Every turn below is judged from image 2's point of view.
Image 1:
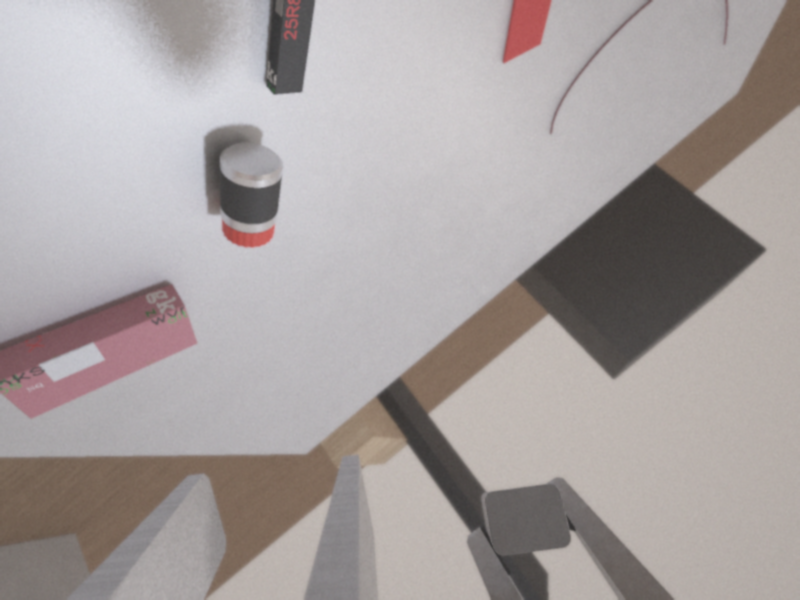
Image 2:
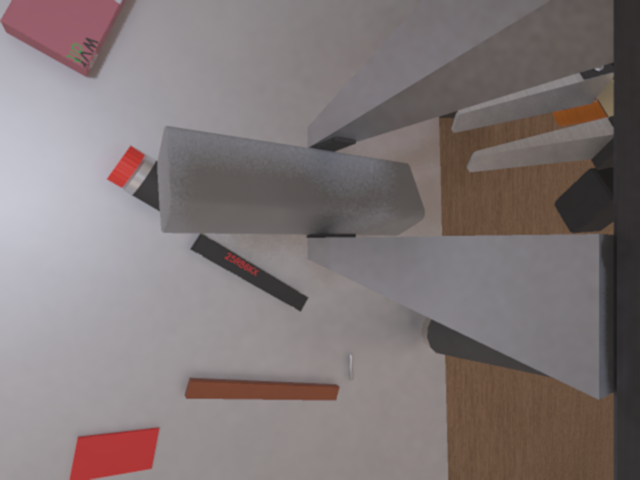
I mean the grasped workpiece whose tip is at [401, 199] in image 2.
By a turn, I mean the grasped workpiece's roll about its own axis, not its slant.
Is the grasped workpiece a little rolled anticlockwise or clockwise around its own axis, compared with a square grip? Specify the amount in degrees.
24° anticlockwise
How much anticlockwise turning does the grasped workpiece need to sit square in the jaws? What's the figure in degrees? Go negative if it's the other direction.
-24
